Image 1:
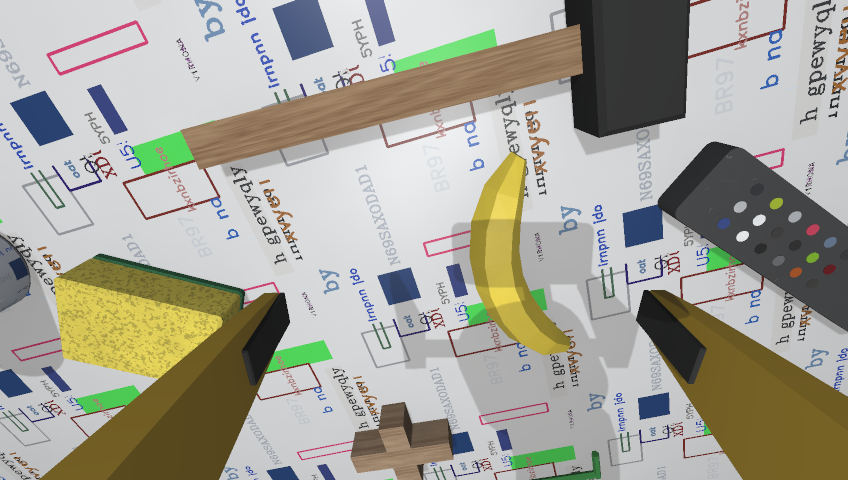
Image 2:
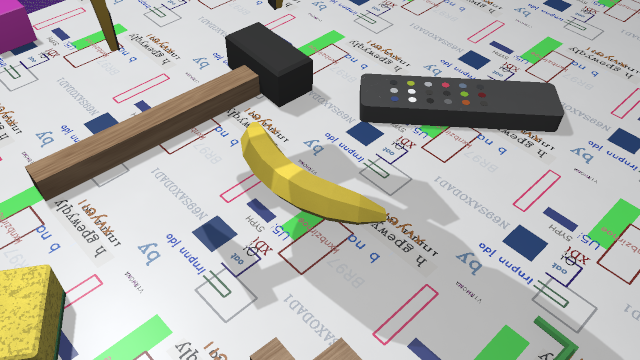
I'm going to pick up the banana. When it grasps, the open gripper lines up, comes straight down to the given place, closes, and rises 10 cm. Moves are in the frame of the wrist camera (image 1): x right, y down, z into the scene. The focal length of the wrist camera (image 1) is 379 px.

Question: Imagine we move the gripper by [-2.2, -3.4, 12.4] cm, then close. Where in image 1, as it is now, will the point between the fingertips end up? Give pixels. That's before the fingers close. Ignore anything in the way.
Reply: [407, 219]

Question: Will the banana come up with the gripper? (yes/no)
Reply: no

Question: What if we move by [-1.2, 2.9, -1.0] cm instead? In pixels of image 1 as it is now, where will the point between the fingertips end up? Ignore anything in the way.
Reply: [424, 413]

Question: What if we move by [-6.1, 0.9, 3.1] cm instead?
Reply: [299, 315]

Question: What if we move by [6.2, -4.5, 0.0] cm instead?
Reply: [660, 162]

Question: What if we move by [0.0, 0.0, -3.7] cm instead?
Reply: [479, 336]
